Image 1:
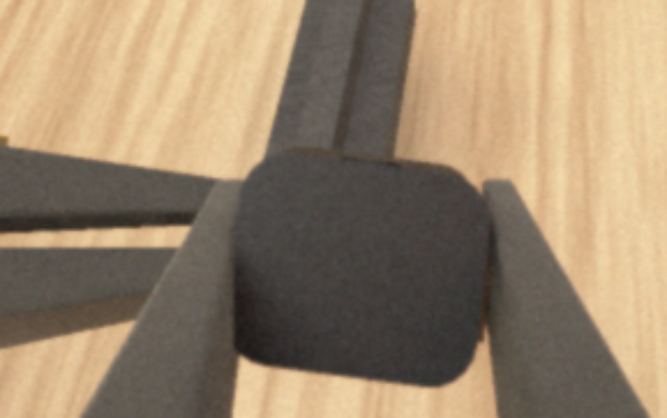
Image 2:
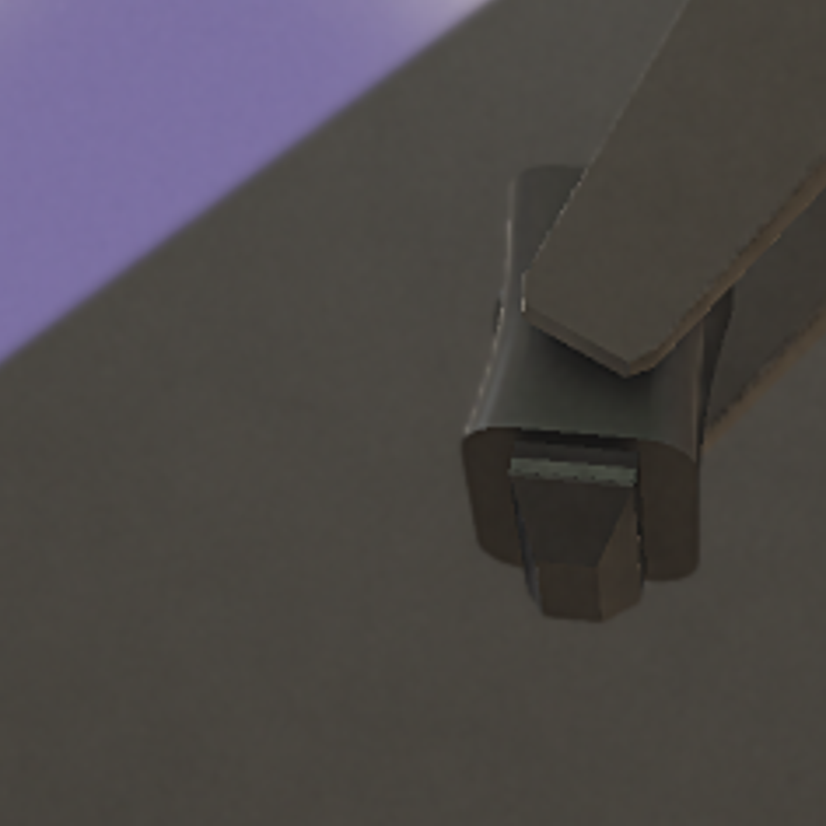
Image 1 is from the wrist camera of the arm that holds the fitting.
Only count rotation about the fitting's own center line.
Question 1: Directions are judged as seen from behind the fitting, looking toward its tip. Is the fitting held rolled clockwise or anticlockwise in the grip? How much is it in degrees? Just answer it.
7° clockwise
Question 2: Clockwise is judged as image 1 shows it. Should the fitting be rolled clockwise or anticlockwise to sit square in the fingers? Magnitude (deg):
7° anticlockwise
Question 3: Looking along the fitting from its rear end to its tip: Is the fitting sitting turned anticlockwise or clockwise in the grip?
Clockwise
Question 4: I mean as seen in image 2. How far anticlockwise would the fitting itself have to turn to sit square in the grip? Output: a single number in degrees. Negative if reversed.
-7
